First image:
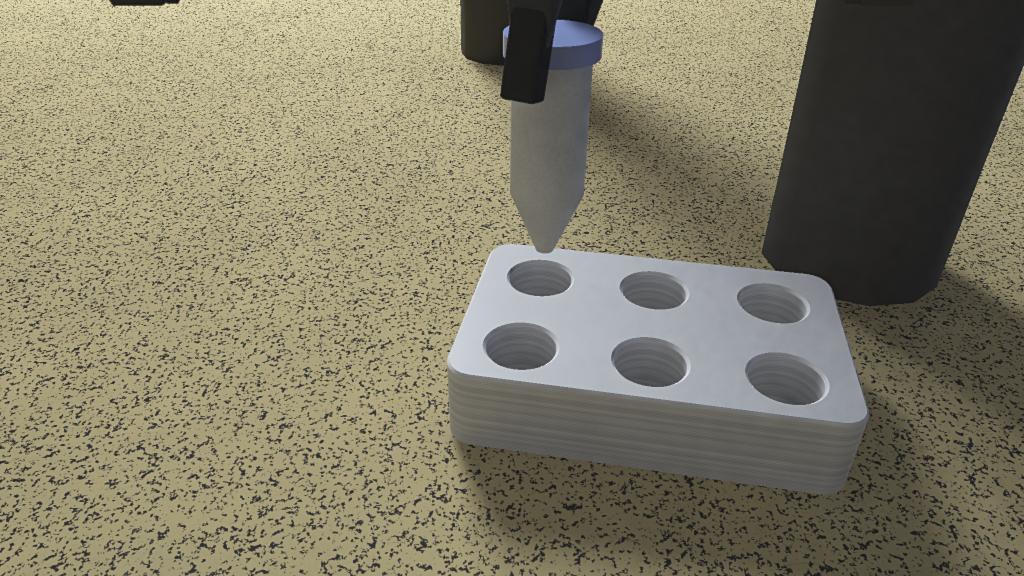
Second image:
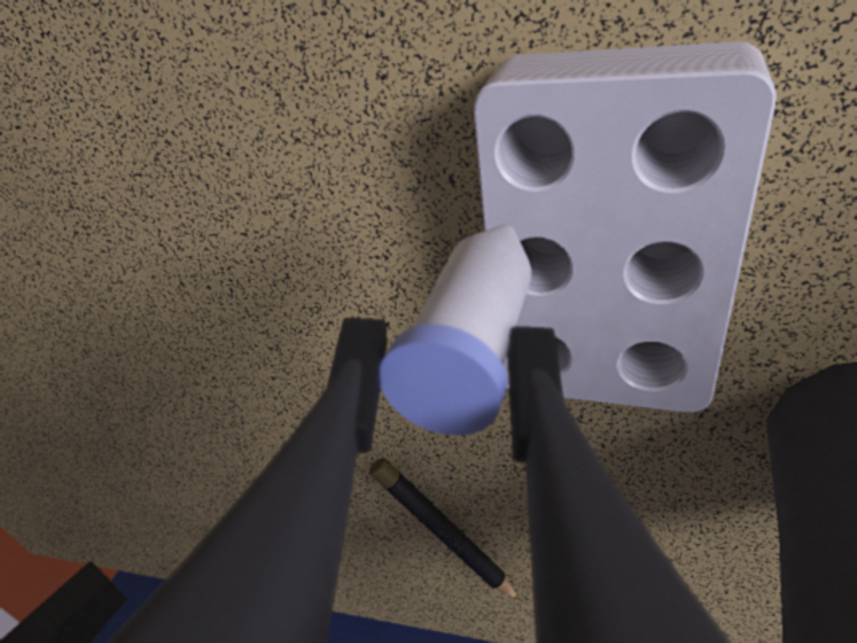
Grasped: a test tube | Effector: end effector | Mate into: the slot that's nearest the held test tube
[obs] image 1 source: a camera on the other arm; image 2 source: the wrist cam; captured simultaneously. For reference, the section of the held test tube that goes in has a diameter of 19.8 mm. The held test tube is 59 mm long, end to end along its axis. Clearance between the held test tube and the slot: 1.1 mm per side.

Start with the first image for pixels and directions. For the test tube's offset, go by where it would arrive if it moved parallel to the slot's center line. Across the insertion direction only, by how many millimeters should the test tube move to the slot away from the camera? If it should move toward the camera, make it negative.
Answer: +2 mm
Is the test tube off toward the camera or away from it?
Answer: toward
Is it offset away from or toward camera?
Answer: Toward
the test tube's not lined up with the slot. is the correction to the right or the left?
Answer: to the left
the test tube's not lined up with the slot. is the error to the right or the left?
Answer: to the right
